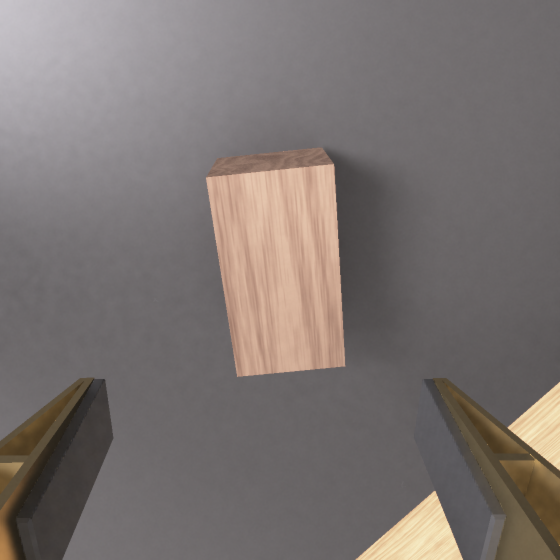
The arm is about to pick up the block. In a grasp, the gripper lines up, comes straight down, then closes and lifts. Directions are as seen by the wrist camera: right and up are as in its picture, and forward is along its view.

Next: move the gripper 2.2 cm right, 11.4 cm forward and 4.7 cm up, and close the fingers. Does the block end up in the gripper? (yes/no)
no

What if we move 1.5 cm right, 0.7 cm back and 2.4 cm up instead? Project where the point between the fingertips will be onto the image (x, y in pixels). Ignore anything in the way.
(333, 300)

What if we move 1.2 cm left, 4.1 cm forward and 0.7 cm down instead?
(231, 394)
